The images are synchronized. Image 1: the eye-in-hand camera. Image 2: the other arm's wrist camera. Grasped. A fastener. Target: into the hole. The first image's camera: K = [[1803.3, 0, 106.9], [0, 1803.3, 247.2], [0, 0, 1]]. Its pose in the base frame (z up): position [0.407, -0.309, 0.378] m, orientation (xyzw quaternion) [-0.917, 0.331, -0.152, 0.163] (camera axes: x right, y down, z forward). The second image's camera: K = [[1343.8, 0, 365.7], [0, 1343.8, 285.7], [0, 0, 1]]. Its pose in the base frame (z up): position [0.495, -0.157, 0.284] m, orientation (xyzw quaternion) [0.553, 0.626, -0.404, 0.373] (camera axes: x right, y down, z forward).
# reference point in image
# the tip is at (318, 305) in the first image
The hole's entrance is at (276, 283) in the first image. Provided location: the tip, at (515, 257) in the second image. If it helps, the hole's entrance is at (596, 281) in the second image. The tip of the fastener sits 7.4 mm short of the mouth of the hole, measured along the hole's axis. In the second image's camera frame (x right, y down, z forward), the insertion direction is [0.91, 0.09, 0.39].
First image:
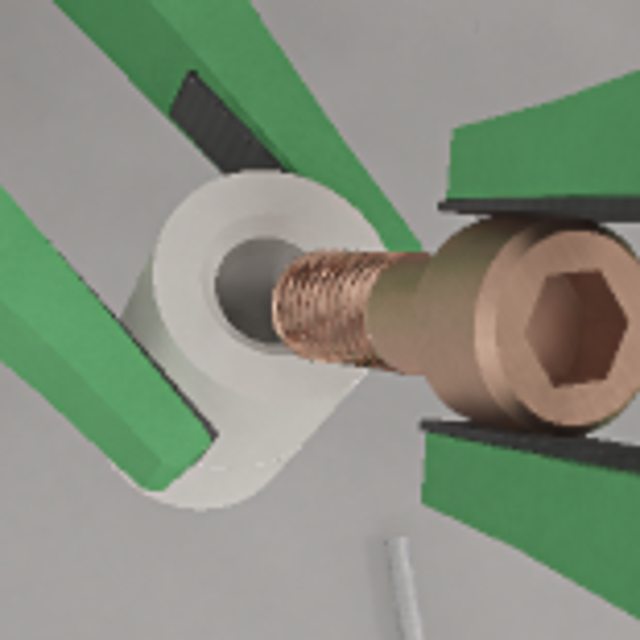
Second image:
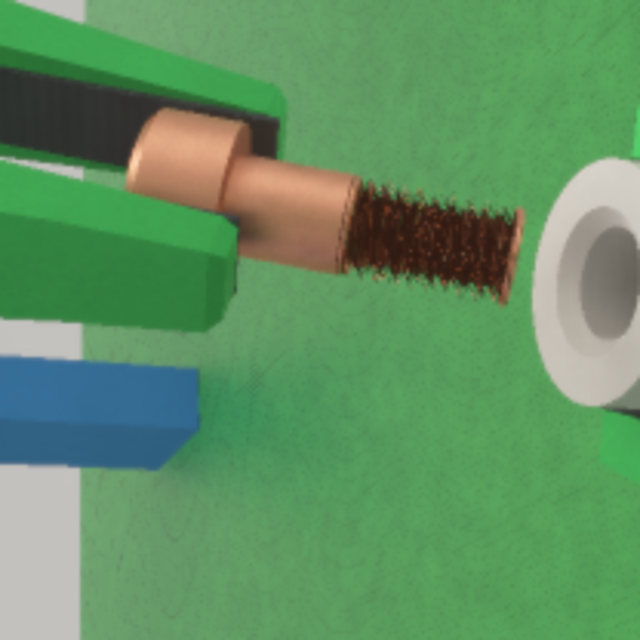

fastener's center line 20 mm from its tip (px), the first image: (423, 314)
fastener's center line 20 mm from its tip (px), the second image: (342, 224)
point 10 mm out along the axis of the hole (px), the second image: (518, 273)
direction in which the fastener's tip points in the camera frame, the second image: [0.98, 0.19, -0.06]
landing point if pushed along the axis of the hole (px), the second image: (571, 263)
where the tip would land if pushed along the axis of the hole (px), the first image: (300, 330)
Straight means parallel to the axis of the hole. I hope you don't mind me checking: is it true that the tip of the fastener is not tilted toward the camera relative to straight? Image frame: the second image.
No
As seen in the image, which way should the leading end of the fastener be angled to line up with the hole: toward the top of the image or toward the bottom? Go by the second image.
top
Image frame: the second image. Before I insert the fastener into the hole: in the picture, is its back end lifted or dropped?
Lifted
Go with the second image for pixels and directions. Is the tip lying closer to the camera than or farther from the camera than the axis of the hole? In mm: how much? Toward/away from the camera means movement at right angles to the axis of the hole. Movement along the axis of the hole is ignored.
5.7 mm farther
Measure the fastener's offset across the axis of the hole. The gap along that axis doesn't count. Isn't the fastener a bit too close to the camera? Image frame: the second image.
No
